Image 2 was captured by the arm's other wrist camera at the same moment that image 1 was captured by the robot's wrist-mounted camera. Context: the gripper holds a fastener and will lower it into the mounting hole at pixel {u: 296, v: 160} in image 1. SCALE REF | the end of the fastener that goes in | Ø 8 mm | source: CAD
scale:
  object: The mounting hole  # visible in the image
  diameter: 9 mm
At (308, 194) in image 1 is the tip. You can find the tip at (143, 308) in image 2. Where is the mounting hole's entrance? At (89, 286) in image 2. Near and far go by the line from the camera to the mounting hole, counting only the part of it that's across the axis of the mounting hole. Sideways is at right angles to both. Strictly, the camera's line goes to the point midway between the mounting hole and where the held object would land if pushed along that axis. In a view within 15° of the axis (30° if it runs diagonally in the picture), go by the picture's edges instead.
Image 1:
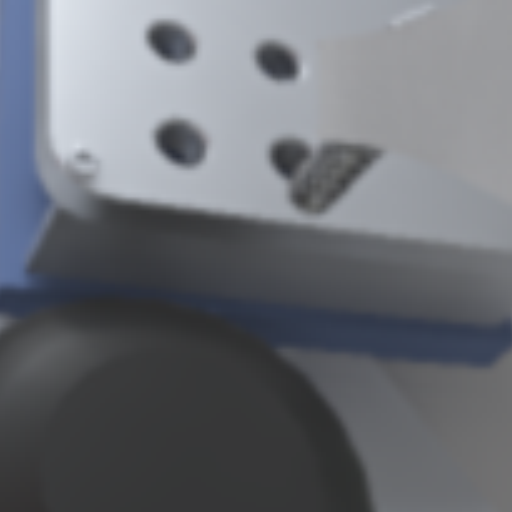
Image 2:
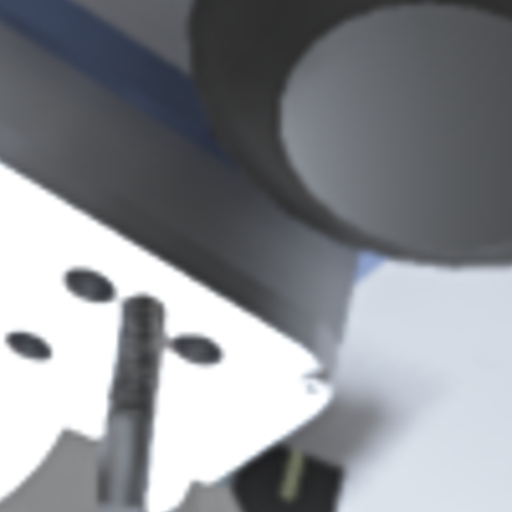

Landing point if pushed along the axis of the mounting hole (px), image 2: (162, 256)
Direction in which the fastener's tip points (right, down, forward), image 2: [0.11, -0.62, 0.78]
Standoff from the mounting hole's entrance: 10.6 mm
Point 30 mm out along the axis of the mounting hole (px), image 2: (29, 437)
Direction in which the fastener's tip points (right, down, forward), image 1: [-0.18, 0.46, 0.87]
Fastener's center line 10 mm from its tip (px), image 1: (332, 169)

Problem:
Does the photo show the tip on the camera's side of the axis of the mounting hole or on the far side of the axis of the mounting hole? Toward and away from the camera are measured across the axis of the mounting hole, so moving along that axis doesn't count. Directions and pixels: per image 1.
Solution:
Camera's side

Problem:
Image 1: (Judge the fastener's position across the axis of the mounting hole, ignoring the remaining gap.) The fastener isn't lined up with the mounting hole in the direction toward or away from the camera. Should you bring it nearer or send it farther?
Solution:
Farther
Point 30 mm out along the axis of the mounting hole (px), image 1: (374, 50)

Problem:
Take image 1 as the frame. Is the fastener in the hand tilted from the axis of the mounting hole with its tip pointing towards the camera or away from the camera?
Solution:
Away

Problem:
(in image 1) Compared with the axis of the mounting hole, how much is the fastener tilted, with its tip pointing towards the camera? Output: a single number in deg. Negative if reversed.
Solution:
-12
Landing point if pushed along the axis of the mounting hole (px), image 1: (281, 230)

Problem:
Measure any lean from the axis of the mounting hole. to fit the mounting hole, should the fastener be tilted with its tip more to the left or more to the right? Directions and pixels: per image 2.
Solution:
right

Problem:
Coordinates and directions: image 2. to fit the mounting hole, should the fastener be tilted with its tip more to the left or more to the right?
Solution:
right
